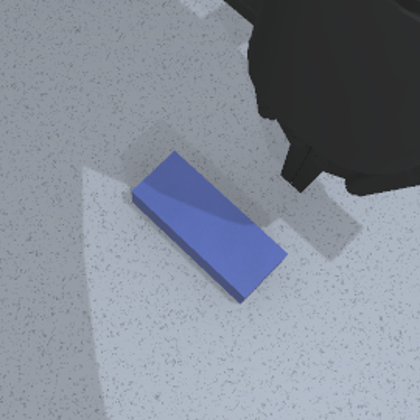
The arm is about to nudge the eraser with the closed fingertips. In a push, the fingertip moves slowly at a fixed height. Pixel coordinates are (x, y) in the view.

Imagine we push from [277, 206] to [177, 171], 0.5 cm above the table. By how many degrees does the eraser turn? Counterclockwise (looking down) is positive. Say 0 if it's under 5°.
12
